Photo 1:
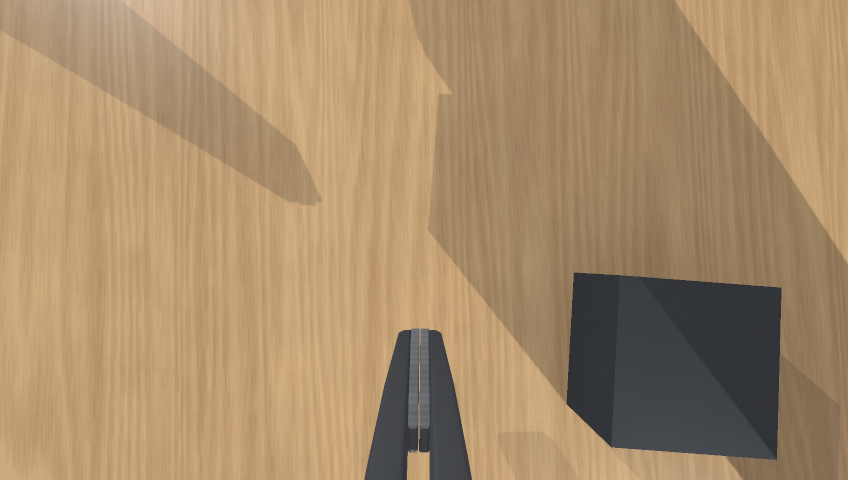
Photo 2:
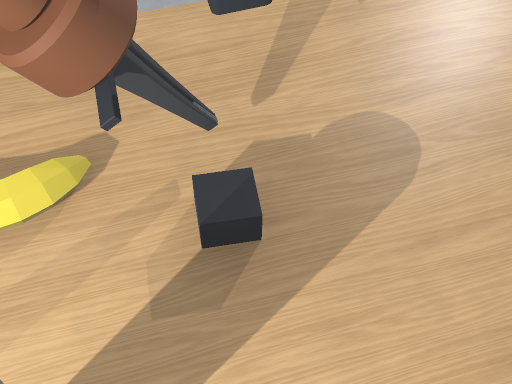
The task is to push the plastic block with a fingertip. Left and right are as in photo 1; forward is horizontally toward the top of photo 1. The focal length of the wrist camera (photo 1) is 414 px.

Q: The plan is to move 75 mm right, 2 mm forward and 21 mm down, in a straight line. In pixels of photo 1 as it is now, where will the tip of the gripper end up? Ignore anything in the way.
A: [664, 320]

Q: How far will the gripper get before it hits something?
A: About 41 mm
